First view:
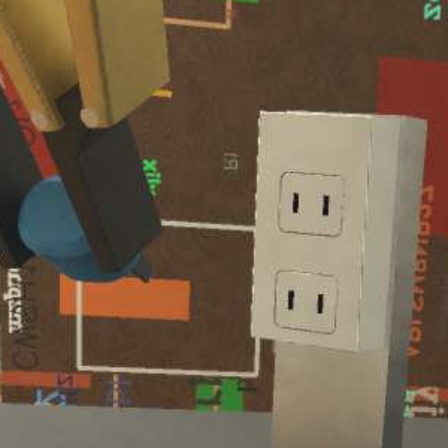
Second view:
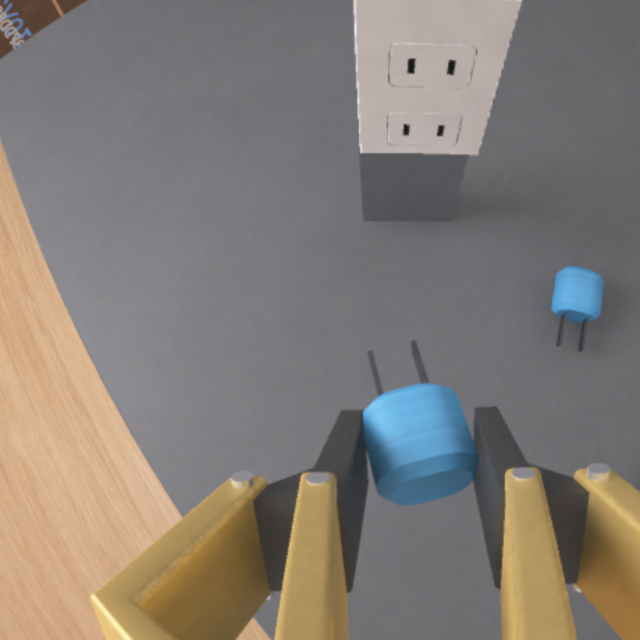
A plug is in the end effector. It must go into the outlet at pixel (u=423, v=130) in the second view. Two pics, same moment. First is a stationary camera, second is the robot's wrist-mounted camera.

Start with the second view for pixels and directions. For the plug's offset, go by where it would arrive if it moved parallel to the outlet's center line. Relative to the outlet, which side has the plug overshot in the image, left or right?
Left
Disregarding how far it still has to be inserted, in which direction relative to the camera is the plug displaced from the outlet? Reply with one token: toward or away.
toward
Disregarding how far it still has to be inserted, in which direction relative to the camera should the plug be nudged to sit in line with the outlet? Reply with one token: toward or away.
away
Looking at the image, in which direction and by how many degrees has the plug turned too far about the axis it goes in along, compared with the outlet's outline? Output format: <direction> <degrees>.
counterclockwise 3.6
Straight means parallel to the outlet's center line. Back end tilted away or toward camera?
toward
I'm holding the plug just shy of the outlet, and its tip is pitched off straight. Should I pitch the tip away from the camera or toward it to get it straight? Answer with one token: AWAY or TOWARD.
TOWARD
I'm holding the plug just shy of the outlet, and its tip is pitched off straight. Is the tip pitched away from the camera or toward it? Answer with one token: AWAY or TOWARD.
AWAY
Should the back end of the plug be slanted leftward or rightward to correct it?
It should be slanted leftward.
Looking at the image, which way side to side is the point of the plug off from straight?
Left
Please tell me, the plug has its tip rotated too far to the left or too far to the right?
Too far to the left.
